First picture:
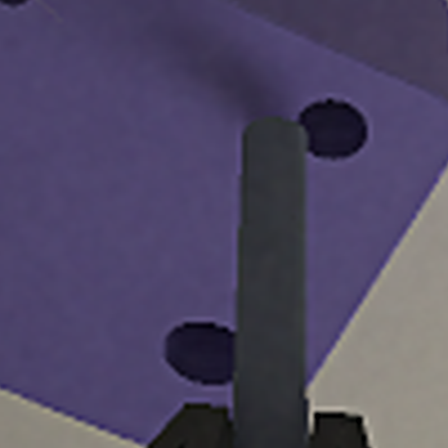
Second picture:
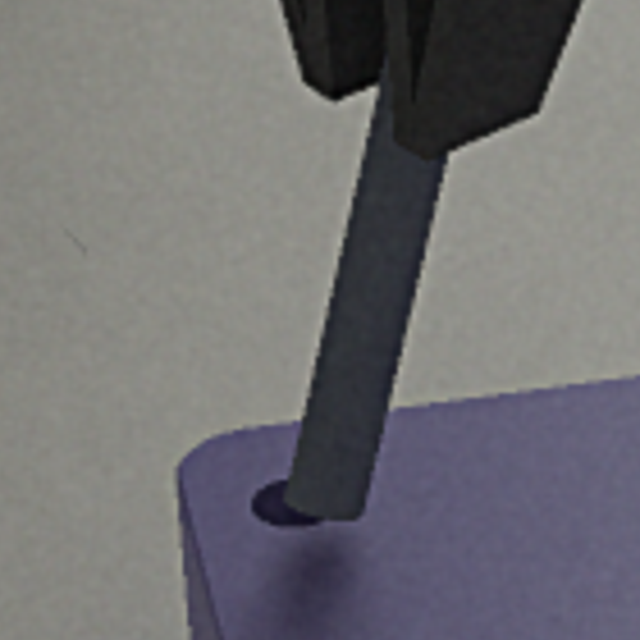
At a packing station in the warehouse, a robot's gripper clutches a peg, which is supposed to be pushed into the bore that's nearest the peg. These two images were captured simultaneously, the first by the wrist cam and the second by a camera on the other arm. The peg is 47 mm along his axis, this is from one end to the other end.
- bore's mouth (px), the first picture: [331, 130]
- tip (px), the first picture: [274, 136]
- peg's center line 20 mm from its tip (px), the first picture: [271, 313]
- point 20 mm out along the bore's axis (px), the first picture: [319, 252]
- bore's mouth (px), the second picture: [296, 502]
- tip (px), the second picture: [323, 506]
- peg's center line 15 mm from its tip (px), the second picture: [365, 328]
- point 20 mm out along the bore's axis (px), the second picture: [282, 289]
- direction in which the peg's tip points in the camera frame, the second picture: [-0.25, 0.93, 0.29]
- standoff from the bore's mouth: 2.9 mm
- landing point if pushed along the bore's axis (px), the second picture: [325, 536]
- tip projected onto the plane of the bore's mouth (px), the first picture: [277, 120]

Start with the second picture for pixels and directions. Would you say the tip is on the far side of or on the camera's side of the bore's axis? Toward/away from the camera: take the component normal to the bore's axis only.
camera's side

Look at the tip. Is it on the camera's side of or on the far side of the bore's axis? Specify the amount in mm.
5.1 mm to the camera's side

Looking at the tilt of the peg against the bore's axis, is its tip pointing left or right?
left

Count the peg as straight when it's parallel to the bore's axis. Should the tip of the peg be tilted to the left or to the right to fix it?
The tip should be tilted to the right.

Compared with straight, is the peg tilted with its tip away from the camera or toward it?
It's tilted with its tip toward the camera.
